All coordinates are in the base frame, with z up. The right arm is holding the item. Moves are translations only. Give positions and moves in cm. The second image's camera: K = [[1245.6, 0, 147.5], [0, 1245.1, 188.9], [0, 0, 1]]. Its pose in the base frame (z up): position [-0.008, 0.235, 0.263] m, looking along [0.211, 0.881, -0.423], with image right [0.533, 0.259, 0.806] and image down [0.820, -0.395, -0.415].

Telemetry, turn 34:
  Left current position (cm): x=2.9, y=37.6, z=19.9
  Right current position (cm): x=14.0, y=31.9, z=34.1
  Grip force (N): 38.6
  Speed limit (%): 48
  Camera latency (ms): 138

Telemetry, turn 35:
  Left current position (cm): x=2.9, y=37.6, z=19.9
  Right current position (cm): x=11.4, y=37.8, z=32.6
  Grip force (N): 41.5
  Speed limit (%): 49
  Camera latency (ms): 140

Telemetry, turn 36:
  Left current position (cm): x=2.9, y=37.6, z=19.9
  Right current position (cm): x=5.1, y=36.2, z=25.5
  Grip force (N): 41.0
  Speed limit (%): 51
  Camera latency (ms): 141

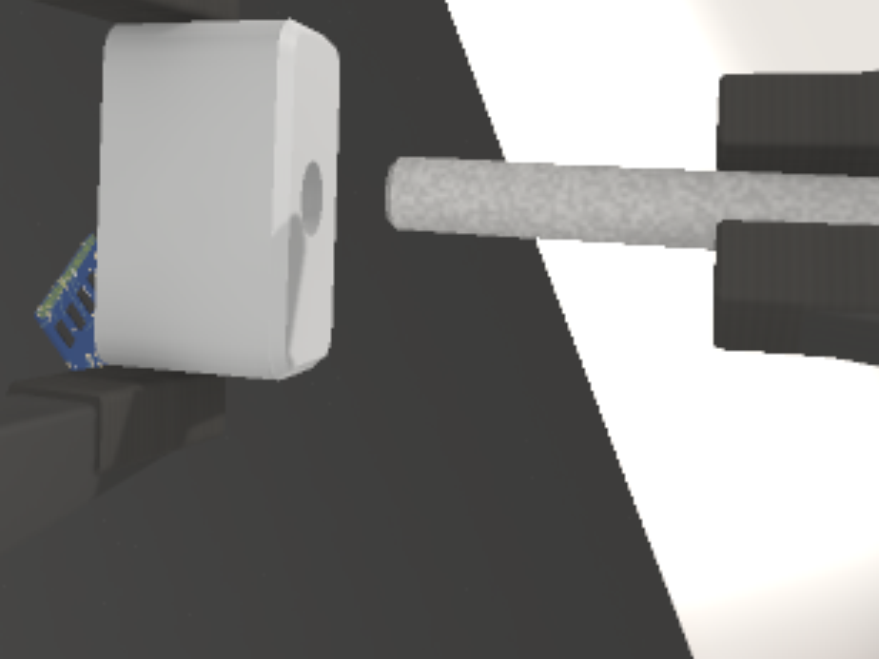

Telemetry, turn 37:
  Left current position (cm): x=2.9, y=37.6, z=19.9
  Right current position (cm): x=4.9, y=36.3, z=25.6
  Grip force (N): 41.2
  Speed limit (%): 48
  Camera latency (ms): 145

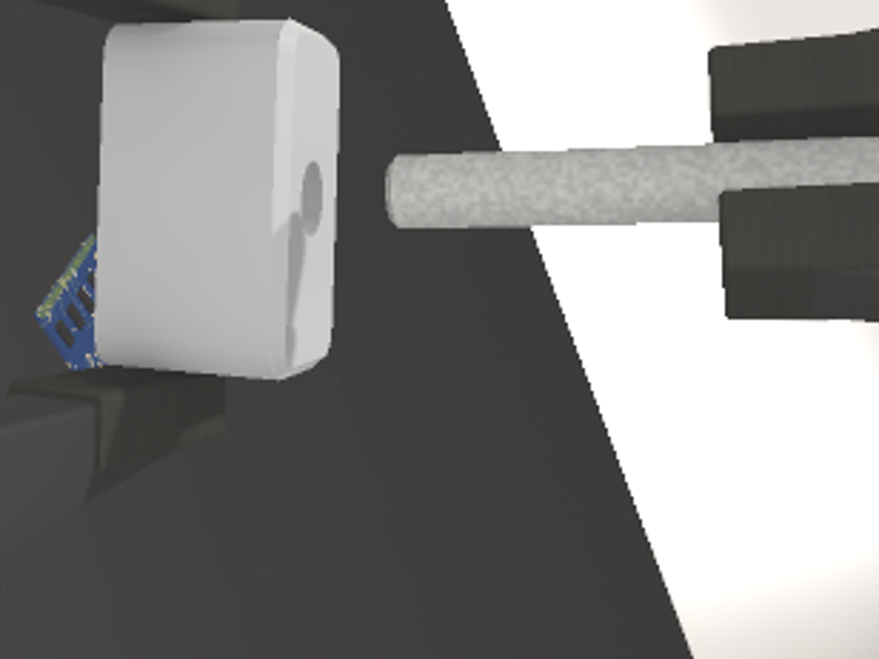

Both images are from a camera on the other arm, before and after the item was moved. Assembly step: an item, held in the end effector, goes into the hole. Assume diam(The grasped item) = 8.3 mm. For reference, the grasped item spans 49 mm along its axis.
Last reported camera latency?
145 ms
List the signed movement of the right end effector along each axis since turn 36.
x=-0.2, y=0.1, z=0.1
